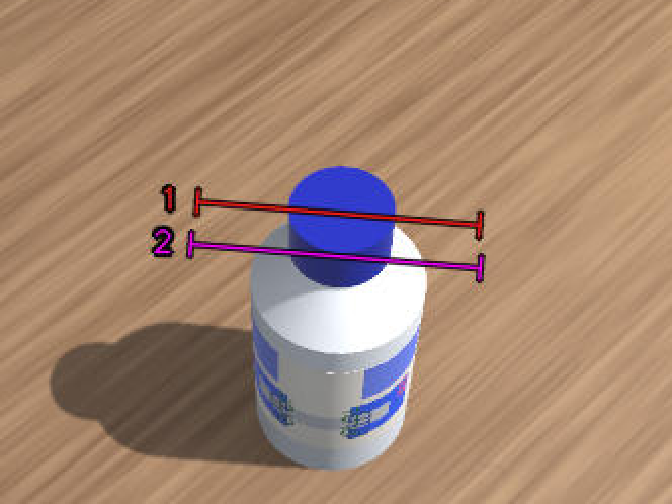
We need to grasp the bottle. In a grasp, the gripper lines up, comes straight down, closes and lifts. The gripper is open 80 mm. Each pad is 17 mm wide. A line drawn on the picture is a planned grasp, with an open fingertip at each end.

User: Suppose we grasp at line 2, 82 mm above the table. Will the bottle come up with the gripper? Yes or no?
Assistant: Yes
